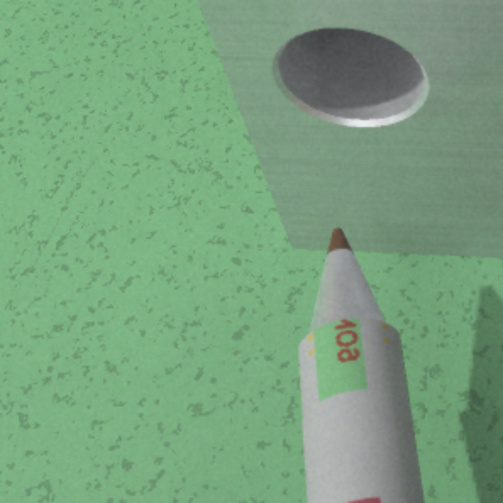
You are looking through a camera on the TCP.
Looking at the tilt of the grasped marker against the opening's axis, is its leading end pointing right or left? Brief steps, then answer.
Leading end at (337, 230)
30 mm back along its center line: (355, 403)
If it were straight, that would be at (303, 412)
The difference has a component of 49.1 px right
At about 6.95 px/mm, that's 49.1 / 6.95 = 7.1 mm
Its tail end leans asin(7.1 / 30) = 14° that way, so its leading end points left
Answer: Left

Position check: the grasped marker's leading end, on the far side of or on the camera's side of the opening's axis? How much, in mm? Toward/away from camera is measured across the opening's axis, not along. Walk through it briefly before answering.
Leading end at (337, 230), opening at (350, 80)
Gap along the axis ≈ 11.9 mm
Pushed straight in, it lands at (348, 169)
Its miss has a component of 88.2 px away from the camera
Scale that way ≈ 3.53 px/mm
Offset = 88.2 / 3.53 = 25.0 mm
Answer: Far side, 25.0 mm

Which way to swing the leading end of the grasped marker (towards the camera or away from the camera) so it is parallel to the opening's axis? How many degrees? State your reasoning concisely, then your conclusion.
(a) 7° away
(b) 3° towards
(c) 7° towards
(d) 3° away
If it were straight, the grasped marker would be seen about 61° from end-on
It's seen about 54° from end-on
Its tail end leans 61 - 54 = 7° towards the camera, so its leading end points away from the camera
Answer: c

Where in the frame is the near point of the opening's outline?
(359, 33)

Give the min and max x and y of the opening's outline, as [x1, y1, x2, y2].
[277, 31, 423, 123]

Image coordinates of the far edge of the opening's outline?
(342, 121)

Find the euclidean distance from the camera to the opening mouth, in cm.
16.0 cm
